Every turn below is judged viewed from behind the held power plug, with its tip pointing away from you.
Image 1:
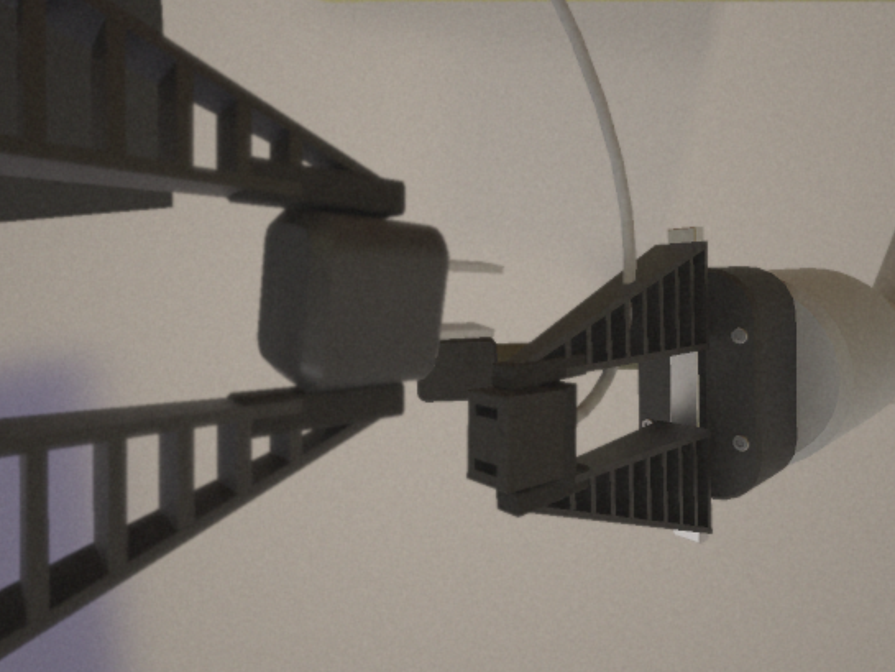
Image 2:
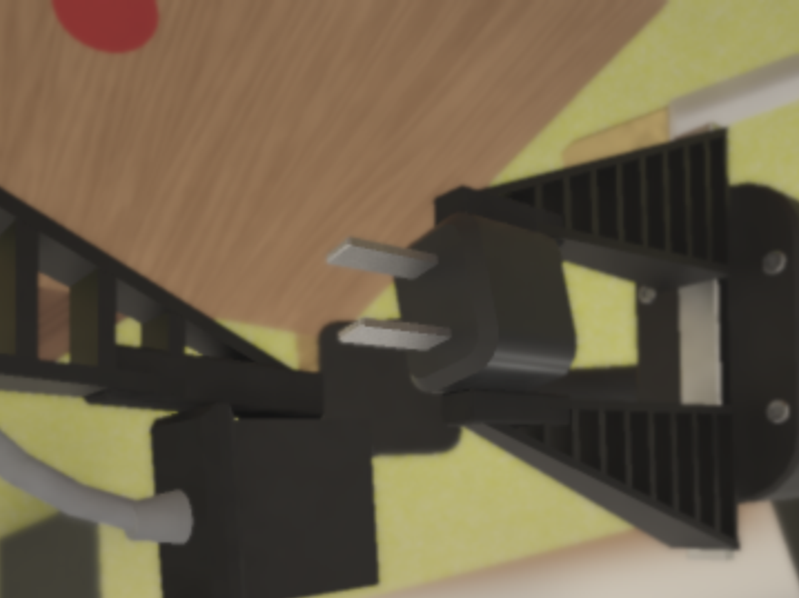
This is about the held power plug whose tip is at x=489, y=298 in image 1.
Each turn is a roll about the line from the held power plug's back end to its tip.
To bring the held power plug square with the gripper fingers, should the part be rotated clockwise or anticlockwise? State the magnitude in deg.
Anticlockwise, 11 deg
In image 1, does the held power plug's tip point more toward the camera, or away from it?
Away
